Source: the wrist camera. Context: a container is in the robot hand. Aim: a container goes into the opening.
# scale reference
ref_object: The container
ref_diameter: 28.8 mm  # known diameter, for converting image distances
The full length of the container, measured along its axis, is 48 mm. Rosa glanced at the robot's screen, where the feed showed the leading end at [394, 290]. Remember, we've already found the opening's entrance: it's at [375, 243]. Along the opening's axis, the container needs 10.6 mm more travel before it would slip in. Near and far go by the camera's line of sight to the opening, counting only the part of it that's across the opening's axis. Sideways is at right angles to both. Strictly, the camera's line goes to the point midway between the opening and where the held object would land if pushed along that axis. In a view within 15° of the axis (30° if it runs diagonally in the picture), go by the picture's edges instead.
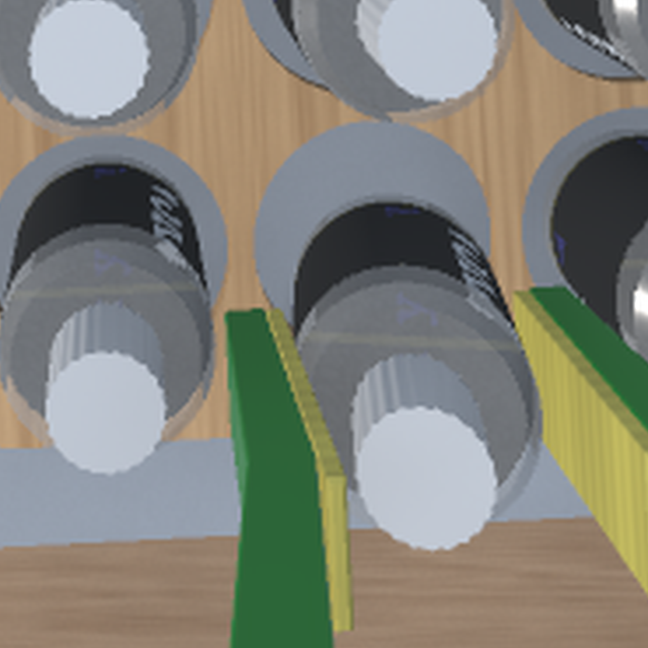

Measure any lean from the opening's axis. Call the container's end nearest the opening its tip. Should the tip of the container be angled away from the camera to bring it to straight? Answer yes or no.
no
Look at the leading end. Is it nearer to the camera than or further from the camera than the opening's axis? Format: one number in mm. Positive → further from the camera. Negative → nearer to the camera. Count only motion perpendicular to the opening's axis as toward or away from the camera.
2
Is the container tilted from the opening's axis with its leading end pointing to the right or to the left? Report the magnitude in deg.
7 degrees right
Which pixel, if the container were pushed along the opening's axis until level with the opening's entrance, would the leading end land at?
[377, 258]
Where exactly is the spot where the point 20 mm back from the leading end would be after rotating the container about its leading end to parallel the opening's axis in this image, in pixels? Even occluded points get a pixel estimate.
[432, 363]
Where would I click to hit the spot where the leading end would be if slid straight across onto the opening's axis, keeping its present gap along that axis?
[392, 275]
